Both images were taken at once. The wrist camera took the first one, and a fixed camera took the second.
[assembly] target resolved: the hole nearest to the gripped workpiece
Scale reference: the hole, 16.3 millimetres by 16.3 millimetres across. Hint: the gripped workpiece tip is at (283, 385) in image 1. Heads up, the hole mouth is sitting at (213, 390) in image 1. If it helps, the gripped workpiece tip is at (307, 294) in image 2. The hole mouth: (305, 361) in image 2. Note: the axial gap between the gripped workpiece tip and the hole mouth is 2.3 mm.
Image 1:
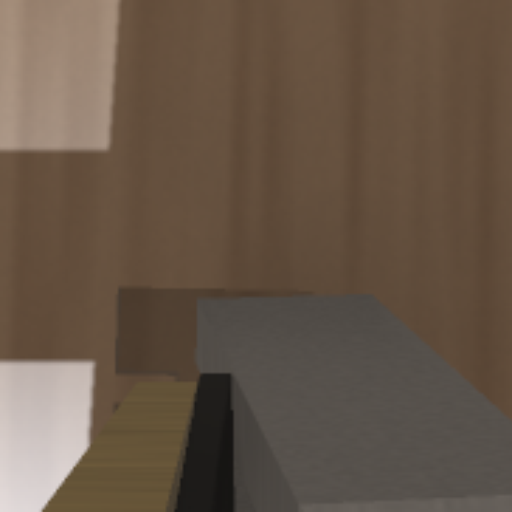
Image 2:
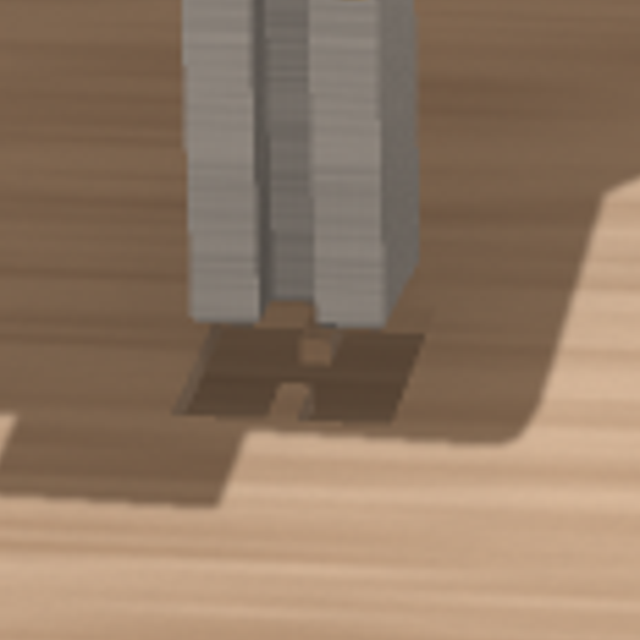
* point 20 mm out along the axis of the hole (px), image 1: (189, 446)
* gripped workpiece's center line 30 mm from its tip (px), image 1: (340, 478)
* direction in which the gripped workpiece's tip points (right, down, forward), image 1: [-0.17, 0.09, 0.98]
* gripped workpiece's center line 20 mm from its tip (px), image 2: (301, 44)
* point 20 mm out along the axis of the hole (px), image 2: (286, 129)
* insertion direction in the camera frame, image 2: [-0.01, 0.89, 0.45]
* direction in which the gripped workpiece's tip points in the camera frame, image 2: [-0.02, 0.96, 0.29]
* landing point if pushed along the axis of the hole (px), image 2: (310, 320)
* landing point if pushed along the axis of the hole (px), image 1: (284, 380)
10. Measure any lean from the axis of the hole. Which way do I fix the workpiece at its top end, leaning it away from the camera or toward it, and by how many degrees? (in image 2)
Toward the camera, 9°
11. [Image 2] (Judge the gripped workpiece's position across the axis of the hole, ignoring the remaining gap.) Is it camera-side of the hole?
No.
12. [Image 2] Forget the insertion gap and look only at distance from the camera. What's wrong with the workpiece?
Too far from the camera.
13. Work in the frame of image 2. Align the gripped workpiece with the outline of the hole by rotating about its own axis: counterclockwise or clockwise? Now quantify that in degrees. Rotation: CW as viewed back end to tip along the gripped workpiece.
clockwise, 1°
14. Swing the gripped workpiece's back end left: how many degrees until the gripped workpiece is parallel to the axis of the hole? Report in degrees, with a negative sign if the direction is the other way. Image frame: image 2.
+3
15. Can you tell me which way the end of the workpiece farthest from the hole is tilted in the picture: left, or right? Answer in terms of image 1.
Right
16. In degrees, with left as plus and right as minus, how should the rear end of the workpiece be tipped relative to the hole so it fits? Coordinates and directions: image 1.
+10°
